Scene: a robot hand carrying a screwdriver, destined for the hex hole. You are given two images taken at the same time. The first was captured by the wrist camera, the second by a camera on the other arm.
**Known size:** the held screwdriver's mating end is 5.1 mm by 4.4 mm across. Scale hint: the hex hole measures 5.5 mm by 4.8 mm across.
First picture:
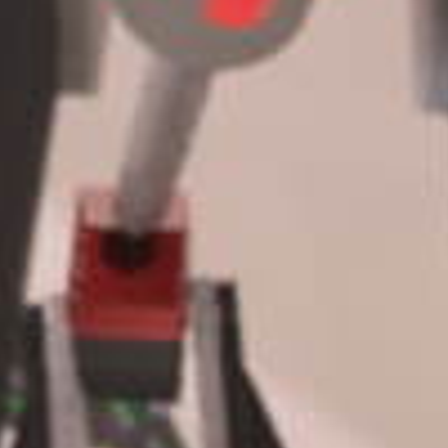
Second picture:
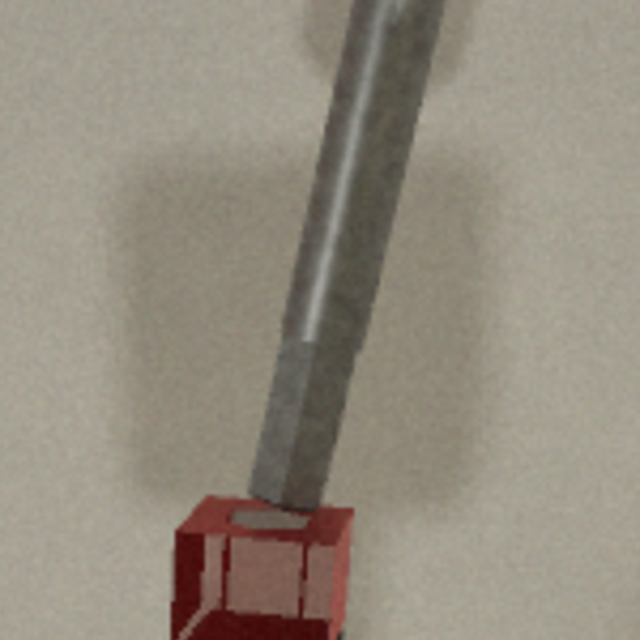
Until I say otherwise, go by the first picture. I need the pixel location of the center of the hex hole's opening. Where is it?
[128, 245]
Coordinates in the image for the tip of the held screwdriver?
[138, 208]
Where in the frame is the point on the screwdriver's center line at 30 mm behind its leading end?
[195, 25]
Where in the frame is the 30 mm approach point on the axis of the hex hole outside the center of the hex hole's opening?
[115, 70]
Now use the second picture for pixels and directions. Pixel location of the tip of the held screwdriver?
[284, 501]
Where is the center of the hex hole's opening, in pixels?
[267, 519]
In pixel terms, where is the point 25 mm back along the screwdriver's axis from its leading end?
[382, 75]
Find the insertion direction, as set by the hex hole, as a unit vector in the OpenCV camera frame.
[-0.06, 0.94, 0.35]
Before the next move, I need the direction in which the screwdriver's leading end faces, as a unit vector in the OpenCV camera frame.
[-0.22, 0.92, 0.34]
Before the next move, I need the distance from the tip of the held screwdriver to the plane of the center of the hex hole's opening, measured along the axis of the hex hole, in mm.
0 mm
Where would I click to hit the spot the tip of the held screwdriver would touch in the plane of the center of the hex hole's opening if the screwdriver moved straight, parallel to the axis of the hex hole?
[284, 509]
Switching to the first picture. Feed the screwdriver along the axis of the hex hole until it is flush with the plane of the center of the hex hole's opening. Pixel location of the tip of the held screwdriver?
[138, 210]
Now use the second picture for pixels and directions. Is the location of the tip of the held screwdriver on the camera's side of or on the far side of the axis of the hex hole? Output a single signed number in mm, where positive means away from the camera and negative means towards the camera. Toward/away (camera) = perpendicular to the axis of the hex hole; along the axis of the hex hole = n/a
+3
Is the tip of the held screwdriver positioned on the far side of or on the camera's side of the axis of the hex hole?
Far side
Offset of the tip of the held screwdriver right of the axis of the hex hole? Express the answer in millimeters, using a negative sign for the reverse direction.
+1
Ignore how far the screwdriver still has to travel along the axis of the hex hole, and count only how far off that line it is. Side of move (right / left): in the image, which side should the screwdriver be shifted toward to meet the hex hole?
Left
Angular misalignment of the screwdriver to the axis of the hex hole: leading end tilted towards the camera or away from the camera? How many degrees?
0°
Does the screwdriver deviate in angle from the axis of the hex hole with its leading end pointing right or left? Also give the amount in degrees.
Left, 9°
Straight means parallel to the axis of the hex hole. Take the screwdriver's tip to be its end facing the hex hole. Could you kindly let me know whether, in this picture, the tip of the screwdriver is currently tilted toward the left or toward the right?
The tip is tilted toward the left.
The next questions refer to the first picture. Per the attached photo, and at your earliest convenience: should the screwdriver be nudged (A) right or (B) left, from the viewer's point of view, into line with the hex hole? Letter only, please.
B
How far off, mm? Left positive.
-1 mm
